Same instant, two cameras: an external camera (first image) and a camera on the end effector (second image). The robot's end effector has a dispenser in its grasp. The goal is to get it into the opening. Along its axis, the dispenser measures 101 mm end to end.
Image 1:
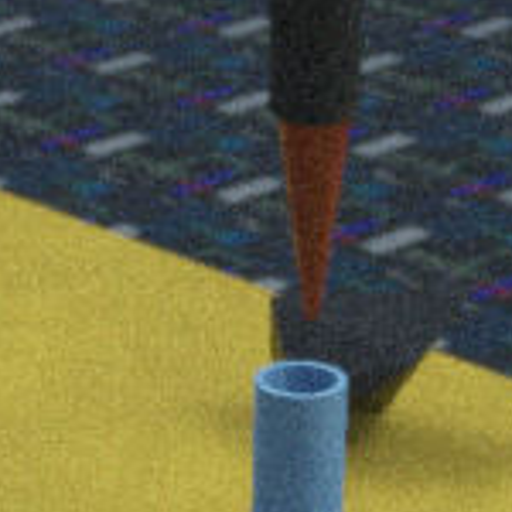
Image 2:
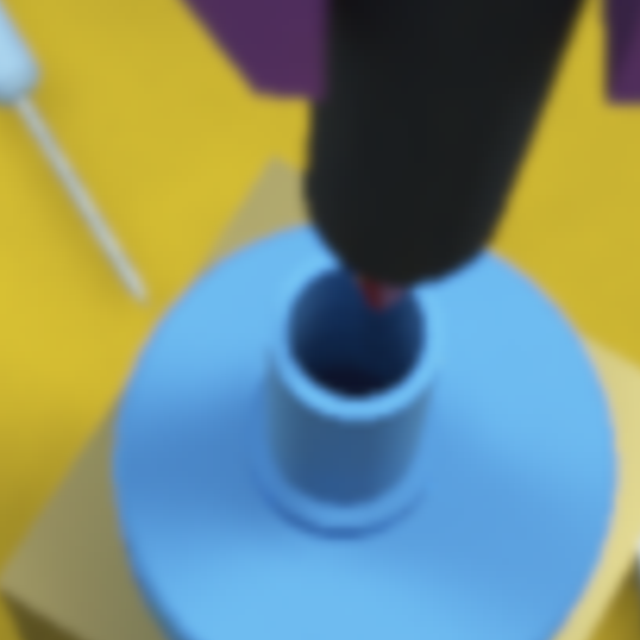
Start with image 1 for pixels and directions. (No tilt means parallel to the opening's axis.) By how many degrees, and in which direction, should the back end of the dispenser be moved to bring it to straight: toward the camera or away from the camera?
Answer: 4.2°, away from the camera

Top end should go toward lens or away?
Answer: away

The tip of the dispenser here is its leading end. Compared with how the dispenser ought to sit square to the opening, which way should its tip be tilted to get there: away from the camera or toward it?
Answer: Toward it

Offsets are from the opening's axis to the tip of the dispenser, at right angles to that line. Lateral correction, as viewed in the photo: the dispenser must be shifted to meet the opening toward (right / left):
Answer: Left

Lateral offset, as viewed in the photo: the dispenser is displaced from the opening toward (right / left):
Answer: Right
